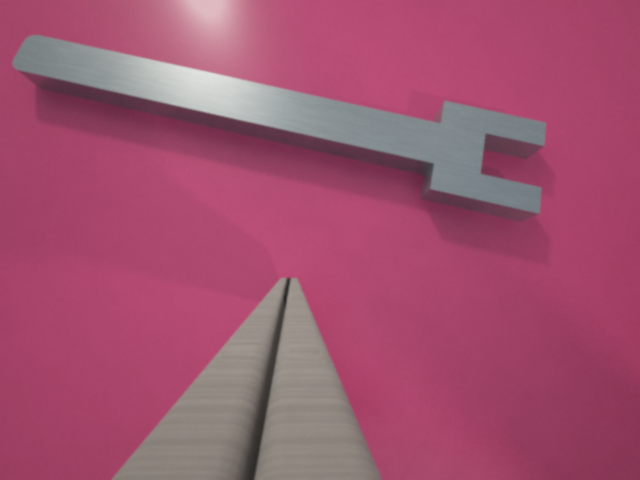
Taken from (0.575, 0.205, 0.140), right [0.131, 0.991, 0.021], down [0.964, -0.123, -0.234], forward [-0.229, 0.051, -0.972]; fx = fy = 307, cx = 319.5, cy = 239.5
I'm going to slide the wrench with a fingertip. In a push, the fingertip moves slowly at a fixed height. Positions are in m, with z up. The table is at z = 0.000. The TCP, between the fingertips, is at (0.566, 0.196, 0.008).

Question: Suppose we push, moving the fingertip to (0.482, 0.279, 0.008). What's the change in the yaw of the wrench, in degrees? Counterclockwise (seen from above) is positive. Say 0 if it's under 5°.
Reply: 16
